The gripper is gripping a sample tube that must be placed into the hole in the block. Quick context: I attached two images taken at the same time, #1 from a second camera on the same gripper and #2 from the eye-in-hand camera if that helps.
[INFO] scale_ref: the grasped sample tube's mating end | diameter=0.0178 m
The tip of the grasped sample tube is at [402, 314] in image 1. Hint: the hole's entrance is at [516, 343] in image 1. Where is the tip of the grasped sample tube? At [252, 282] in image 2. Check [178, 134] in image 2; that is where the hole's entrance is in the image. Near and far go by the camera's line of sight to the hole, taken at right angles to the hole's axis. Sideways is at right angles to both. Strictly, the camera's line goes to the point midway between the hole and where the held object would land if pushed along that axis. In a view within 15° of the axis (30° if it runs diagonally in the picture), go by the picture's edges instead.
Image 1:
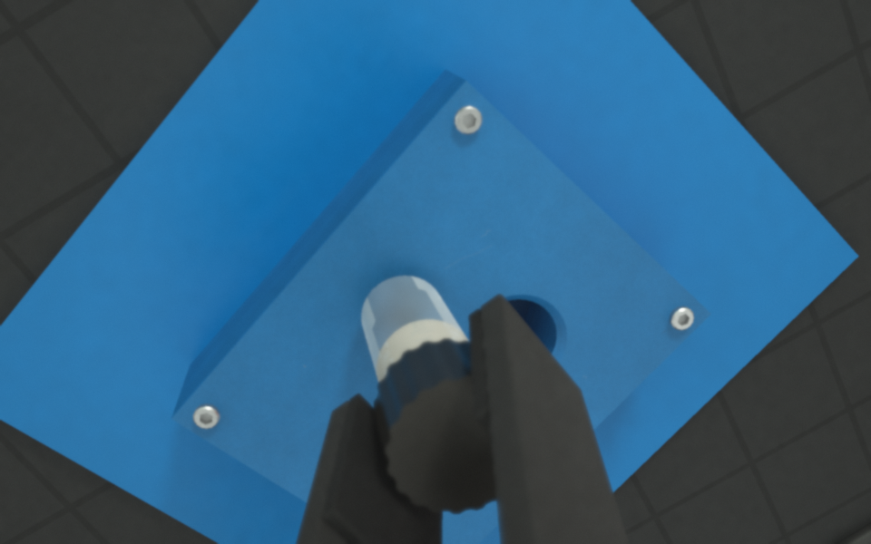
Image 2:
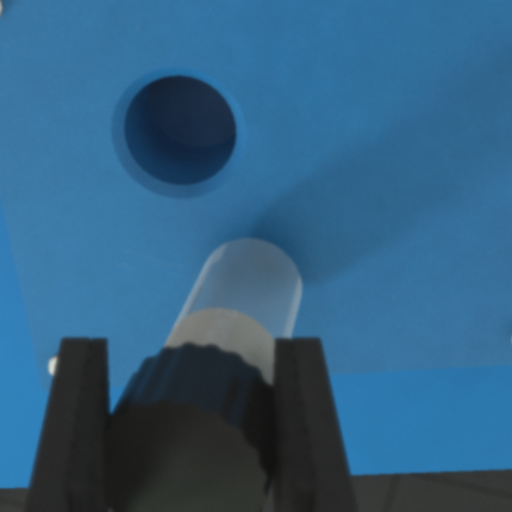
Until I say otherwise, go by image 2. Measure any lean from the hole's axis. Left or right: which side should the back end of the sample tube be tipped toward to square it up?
Right

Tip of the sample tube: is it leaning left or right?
Right.

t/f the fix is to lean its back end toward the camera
true

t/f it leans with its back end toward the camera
false

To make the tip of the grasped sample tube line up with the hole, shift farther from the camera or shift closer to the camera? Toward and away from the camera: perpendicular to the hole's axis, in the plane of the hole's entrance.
closer

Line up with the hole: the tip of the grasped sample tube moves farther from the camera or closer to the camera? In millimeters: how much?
closer, 19.8 mm

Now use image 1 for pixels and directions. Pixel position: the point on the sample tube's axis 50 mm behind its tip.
[452, 424]

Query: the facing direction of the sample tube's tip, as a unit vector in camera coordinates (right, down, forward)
[-0.20, -0.30, 0.93]

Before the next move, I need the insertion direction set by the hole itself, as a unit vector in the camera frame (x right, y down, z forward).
[-0.15, -0.35, 0.93]

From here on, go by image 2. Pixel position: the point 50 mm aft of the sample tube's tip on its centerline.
[190, 446]

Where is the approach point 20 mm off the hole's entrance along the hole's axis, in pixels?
[157, 170]

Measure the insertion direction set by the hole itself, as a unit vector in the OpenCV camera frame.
[0.15, -0.31, 0.94]

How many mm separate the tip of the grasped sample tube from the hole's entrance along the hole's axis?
4.6 mm

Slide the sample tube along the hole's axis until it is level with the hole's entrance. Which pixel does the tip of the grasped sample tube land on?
[254, 271]

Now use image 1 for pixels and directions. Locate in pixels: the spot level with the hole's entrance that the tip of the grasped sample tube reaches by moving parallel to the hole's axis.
[400, 305]

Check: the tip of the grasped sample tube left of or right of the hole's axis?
left

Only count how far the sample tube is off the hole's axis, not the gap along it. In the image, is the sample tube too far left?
Yes
